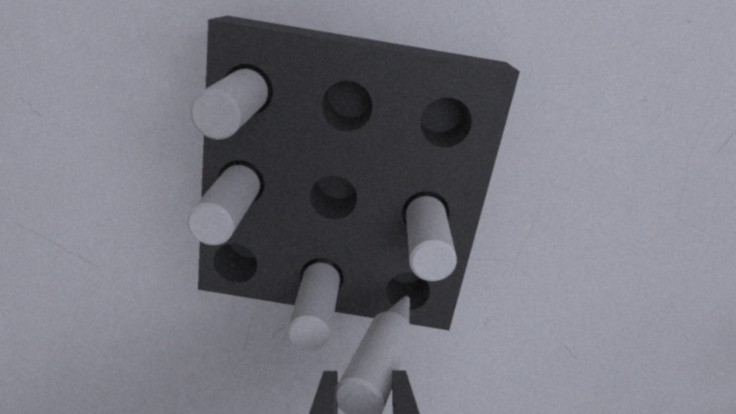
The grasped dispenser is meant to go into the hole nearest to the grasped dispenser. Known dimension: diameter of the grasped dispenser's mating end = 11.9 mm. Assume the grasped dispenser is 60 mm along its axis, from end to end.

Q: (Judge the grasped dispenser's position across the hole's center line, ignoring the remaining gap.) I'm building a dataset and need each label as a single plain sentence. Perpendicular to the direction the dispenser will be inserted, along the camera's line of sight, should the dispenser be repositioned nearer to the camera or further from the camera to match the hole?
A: It should be repositioned further from the camera.

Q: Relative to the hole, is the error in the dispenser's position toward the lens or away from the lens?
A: Toward the lens

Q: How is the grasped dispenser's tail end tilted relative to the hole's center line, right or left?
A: Left

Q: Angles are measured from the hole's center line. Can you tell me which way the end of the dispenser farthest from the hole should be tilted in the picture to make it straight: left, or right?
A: Right

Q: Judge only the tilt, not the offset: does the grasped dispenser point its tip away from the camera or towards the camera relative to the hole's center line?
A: Away

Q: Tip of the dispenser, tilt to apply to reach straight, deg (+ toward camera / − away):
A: 4.2°

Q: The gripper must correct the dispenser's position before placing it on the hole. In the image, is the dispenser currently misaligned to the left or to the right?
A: To the left

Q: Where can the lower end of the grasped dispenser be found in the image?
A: (406,298)

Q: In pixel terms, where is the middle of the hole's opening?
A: (407,291)

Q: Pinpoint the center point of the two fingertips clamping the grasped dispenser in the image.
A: (364,383)

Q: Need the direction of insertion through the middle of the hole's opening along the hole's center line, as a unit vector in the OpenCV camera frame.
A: [0.06, -0.39, 0.92]

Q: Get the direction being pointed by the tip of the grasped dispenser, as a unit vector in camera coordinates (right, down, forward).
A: [0.31, -0.32, 0.89]

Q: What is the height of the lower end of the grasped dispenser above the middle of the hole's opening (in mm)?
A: 13.2

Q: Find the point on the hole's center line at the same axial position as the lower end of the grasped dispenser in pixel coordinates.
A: (408,310)

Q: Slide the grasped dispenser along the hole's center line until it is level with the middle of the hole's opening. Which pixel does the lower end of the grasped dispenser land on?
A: (405,280)
